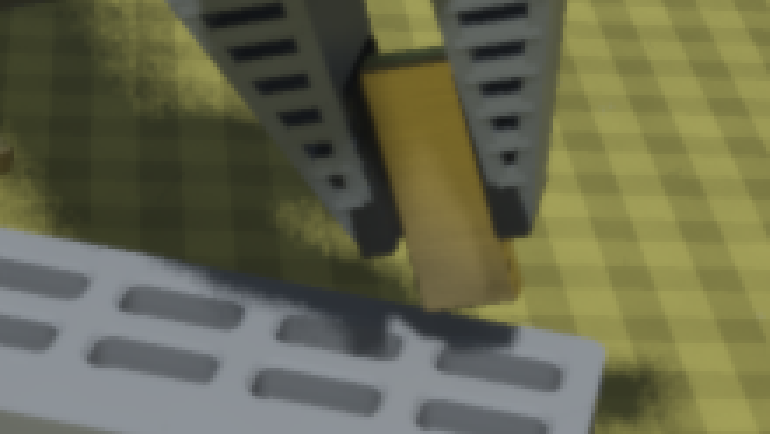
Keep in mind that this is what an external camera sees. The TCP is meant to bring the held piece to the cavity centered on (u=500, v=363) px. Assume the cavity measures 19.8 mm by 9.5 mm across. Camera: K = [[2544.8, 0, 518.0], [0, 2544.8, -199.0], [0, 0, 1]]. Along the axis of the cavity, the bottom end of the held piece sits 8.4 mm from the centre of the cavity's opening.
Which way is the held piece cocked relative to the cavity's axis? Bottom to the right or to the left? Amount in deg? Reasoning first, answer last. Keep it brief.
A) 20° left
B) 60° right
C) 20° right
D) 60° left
Bottom at (475, 300)
30 mm back along its center line: (429, 133)
If it were straight, that would be at (496, 134)
The difference has a component of 66.0 px to the left
At about 6.44 px/mm, that's 66.0 / 6.44 = 10.2 mm
Its upper end leans asin(10.2 / 30) = 20° that way, so its bottom points to the right
Final answer: C

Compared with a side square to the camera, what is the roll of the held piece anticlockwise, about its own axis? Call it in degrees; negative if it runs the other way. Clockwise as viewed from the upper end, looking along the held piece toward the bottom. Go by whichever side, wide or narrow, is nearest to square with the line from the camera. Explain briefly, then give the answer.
Across its bottom, its midline runs from (432, 306) to (517, 295)
Square to the camera, that would run from (432, 313) to (517, 288)
So it's rolled about 17° clockwise
Final answer: -17

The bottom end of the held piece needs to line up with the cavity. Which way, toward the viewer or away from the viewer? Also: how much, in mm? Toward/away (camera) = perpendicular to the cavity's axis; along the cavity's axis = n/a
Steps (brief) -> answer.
Bottom at (475, 300), cavity at (500, 363)
Gap along the axis ≈ 8.4 mm
Pushed straight in, it lands at (469, 346)
Its miss has a component of 13.2 px away from the viewer
Scale that way ≈ 3.48 px/mm
Offset = 13.2 / 3.48 = 3.8 mm
Final answer: Toward, 3.8 mm

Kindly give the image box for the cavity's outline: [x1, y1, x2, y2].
[433, 336, 565, 391]

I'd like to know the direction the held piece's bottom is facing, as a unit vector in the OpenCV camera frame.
[0.23, 0.93, 0.30]

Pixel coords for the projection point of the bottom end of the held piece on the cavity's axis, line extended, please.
(506, 318)

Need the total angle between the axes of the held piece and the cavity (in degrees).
20°
